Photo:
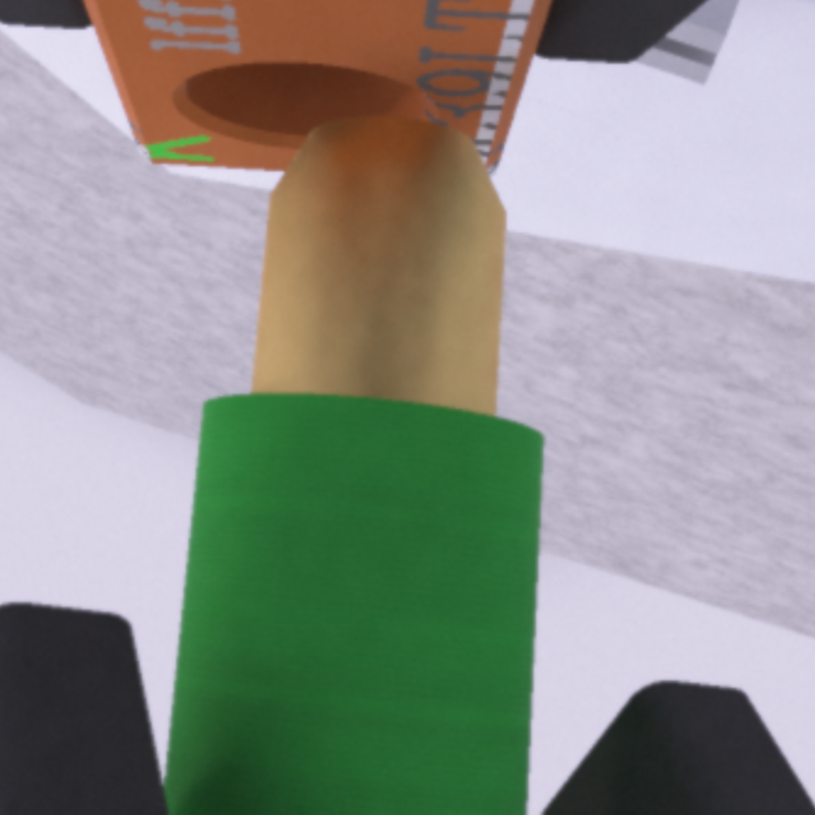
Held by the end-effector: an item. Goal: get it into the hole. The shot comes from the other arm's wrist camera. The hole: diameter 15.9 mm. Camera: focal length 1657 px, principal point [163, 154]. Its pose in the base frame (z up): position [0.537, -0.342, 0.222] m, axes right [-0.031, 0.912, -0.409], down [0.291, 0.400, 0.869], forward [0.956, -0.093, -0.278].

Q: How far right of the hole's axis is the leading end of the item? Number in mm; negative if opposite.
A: 5.7
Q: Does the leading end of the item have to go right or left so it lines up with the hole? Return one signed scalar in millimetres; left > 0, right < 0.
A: 5.7
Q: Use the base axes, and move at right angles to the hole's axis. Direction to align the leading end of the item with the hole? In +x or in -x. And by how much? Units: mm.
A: +x, 3.5 mm
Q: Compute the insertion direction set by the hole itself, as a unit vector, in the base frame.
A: [0.00, -0.32, -0.95]
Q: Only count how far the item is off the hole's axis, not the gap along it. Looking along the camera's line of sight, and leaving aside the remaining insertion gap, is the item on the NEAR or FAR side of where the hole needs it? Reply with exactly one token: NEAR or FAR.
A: NEAR
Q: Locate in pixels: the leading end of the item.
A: [391, 142]
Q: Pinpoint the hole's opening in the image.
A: [304, 109]
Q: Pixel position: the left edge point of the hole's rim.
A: [184, 102]
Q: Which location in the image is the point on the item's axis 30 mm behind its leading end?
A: [355, 633]
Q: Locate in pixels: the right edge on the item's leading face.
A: [474, 149]
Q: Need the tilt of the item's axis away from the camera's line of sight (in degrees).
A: 73°
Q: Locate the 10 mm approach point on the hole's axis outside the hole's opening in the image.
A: [293, 257]
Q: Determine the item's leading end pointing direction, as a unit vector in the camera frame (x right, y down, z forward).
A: [0.11, -0.95, 0.28]
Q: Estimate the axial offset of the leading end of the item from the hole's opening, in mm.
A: 2.8 mm
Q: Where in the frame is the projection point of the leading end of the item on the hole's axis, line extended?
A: [301, 150]
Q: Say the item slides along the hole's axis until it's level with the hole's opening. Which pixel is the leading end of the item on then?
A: [394, 100]
